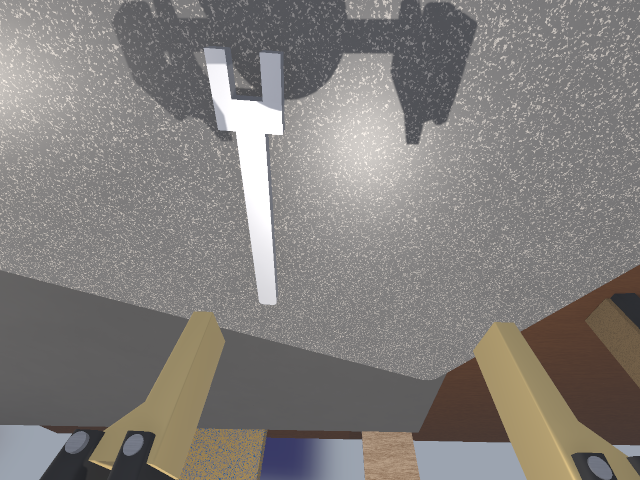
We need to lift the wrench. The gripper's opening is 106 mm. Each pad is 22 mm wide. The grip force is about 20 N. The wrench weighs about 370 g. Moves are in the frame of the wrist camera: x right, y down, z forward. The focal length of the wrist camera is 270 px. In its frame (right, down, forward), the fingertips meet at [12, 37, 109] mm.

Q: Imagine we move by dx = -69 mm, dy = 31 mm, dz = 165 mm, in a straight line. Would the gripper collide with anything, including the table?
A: No.

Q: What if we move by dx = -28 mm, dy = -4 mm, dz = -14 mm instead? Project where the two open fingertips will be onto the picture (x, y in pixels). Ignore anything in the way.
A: [125, 330] and [424, 342]

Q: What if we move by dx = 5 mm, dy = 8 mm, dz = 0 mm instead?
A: [232, 346] and [496, 356]

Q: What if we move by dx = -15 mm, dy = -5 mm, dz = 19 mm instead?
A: [202, 304] and [425, 312]

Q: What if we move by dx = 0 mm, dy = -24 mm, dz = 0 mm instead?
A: [219, 268] and [482, 276]

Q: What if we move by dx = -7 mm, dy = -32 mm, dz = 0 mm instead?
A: [203, 250] and [465, 258]

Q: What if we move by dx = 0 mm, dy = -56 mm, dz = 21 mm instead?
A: [235, 198] and [455, 204]

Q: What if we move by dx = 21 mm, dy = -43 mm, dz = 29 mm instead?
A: [281, 226] and [490, 232]

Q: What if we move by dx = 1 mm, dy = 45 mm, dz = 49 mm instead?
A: [251, 377] and [433, 384]
